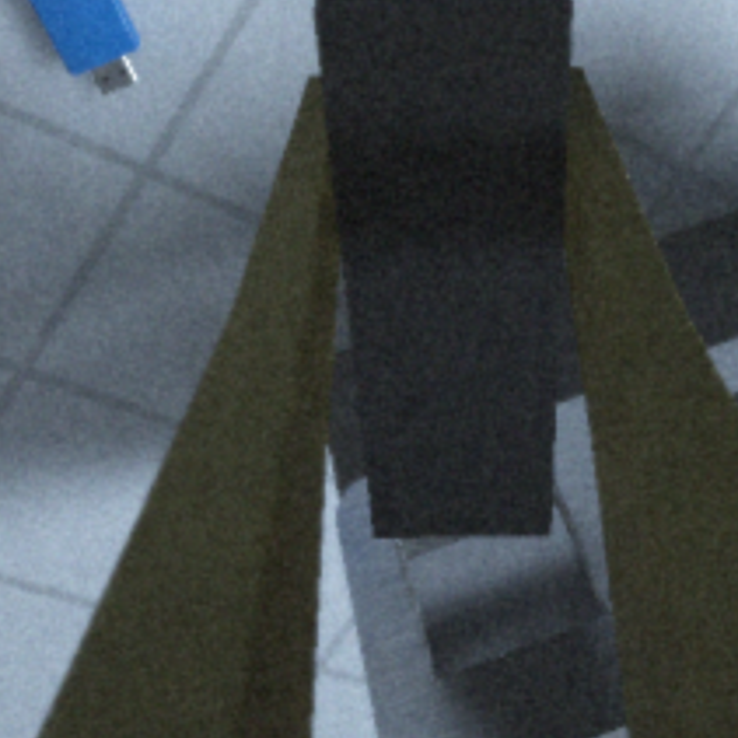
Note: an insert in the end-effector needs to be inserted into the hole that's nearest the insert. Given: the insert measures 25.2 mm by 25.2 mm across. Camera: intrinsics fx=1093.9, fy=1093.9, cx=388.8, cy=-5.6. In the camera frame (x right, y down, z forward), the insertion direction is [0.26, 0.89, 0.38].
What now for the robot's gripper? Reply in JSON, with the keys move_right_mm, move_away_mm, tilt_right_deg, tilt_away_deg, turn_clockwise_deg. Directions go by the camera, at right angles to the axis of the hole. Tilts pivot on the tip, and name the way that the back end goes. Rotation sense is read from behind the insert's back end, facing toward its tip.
{"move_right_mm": 0.2, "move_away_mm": -7.8, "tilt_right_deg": -9, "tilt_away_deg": 12, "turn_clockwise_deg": -15}
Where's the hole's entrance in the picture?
[494, 566]
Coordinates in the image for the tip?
[459, 460]
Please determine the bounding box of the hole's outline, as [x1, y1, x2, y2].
[394, 471, 608, 677]
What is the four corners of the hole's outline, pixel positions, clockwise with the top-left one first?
[394, 528], [546, 471], [608, 609], [433, 677]
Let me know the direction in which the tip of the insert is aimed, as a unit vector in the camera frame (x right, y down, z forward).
[0.06, 0.84, 0.54]
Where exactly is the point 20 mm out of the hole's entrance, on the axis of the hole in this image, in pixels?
[463, 470]
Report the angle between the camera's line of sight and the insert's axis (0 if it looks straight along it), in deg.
34°
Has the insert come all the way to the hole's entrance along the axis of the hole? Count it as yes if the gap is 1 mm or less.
no
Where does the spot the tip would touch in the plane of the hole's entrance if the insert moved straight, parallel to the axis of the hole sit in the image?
[479, 525]
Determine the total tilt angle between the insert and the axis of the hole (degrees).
15°
